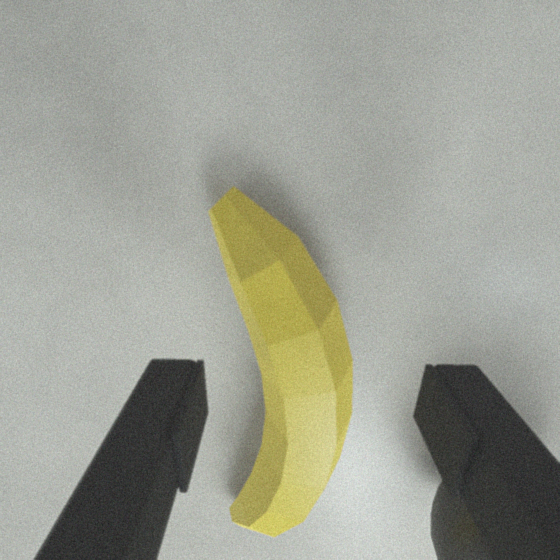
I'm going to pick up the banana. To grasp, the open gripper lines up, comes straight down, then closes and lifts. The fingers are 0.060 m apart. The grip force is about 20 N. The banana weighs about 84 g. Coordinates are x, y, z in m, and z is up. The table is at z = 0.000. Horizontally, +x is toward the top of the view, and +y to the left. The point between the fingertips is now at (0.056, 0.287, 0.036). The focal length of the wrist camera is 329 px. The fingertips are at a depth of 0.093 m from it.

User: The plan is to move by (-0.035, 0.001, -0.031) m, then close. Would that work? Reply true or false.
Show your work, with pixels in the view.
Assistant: Open fingertips: (228, 399) and (373, 402)
Their height above the table: 0.005 m
Way in: clear.
The fingers overlap it by 0.024 m from their tips.
Width at the pads: 0.033 m
Once gripped, the pads press on it head-on.
Weight: about 84 g
Center of mass: (290, 409), 0.007 m horizontally from the middle of where it's gripped
The pads can hold that.
Answer: true

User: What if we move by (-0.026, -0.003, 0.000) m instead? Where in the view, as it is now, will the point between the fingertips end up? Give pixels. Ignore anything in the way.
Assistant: (317, 452)

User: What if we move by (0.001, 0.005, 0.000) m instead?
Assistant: (295, 385)
